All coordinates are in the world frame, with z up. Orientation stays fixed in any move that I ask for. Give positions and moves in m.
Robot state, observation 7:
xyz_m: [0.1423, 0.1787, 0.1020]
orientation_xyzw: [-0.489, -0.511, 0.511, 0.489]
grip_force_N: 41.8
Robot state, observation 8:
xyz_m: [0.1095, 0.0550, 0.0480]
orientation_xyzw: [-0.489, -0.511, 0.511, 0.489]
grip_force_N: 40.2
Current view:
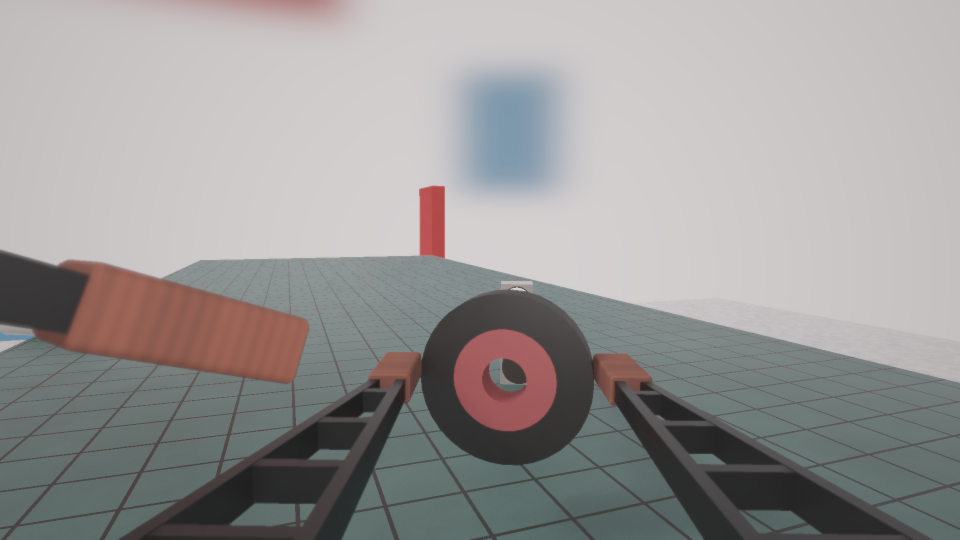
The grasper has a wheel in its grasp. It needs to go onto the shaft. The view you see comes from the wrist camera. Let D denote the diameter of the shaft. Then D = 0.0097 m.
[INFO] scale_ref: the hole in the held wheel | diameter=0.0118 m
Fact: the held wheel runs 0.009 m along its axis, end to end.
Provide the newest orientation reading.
[-0.489, -0.511, 0.511, 0.489]
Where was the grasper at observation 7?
[0.1423, 0.1787, 0.1020]
